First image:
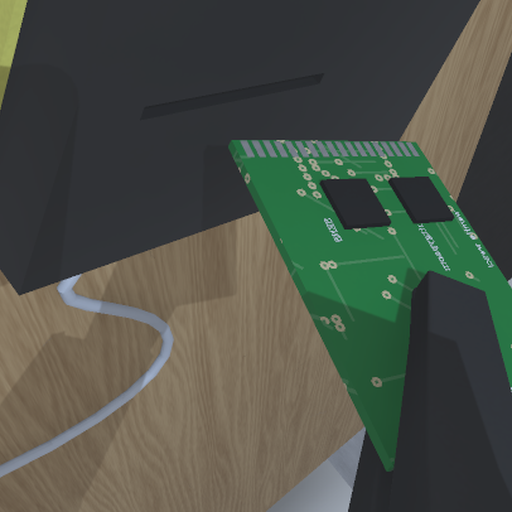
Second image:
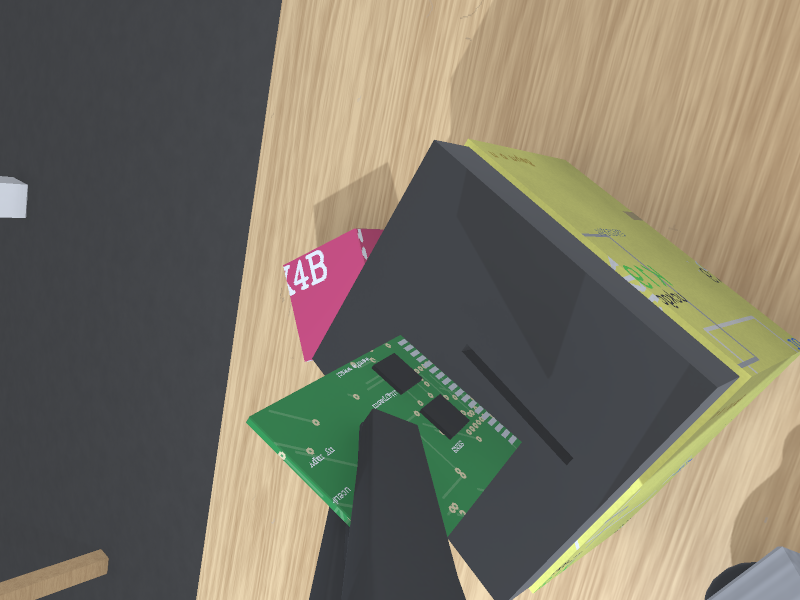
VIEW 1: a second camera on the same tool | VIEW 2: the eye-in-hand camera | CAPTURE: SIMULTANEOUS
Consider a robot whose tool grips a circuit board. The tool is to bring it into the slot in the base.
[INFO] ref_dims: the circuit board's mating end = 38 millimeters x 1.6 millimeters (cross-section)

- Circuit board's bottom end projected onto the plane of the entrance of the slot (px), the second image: (493, 379)
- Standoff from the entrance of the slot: 15.2 mm
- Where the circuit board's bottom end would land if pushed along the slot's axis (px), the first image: (275, 87)
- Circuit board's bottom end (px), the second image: (457, 388)
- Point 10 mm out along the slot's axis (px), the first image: (278, 132)
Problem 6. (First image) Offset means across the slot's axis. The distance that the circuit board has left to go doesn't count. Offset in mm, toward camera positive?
-5.8 mm
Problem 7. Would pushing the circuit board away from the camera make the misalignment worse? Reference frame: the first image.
Yes
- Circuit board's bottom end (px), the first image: (329, 143)
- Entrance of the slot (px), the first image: (242, 94)
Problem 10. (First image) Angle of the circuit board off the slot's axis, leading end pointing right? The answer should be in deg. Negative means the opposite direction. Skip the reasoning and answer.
11.6
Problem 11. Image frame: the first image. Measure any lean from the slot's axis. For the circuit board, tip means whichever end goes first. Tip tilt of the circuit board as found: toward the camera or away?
As found, the tip is tilted 11.0° away from the camera.
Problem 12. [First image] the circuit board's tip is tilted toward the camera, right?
no
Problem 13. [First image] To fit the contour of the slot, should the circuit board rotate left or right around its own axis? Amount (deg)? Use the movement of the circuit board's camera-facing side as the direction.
Left, 1.4°
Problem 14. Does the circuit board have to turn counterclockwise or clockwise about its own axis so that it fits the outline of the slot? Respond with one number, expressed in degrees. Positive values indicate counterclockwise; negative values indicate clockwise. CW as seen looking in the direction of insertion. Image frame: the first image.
1.4
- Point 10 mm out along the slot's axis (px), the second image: (491, 408)
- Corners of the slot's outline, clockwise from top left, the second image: (466, 343), (573, 458), (566, 465), (461, 351)
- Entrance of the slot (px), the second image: (514, 401)
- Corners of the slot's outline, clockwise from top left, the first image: (144, 107), (324, 72), (319, 83), (139, 120)
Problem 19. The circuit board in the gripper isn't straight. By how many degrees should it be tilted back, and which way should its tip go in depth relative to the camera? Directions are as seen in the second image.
9.9°, tip toward the camera
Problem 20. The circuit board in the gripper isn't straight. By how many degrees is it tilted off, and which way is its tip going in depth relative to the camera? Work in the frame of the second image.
9.9°, tip away from the camera
